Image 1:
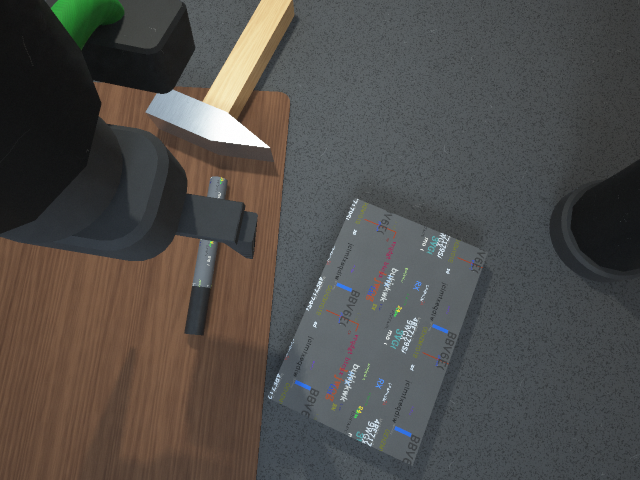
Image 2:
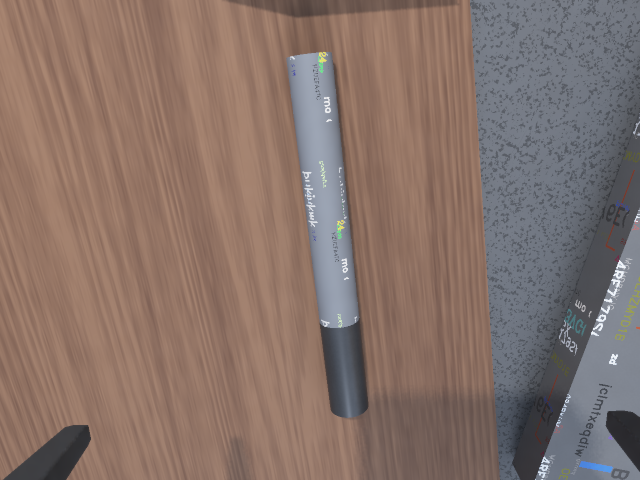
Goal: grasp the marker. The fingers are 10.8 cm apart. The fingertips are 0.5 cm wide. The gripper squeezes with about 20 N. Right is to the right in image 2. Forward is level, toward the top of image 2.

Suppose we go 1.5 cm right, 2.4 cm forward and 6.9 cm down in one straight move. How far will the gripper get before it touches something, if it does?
All the way
